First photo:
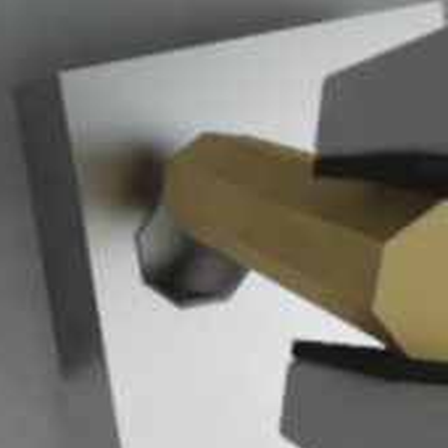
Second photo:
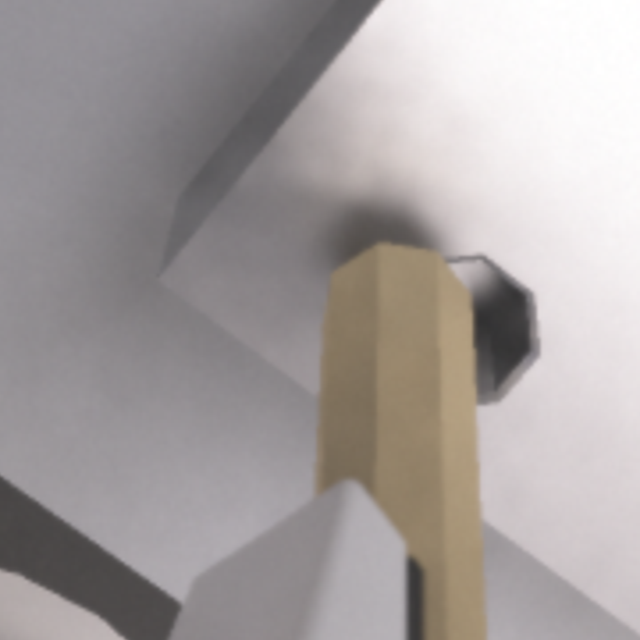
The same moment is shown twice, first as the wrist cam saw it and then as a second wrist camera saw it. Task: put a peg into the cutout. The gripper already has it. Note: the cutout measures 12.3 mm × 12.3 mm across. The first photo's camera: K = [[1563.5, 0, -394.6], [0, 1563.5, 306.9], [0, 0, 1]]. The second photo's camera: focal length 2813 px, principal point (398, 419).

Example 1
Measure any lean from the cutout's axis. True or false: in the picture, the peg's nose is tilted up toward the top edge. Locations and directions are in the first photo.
True
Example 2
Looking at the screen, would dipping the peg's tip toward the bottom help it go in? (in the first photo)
Yes
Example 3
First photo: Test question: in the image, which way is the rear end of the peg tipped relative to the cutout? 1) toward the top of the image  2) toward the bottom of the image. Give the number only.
2
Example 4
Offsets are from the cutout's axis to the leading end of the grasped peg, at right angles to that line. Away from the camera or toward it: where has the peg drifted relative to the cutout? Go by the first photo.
Toward it
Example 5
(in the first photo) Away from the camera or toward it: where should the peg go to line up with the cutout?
Away from it
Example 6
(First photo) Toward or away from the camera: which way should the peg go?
Away from the camera
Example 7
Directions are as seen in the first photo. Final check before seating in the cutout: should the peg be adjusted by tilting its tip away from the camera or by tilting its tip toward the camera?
It should be adjusted by tilting its tip 5° toward the camera.
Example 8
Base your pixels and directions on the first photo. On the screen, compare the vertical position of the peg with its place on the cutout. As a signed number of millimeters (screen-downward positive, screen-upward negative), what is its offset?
-7 mm
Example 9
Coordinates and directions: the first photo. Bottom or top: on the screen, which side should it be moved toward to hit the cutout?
bottom
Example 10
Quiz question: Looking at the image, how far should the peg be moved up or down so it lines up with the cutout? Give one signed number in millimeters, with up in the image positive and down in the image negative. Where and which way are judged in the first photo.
-7 mm
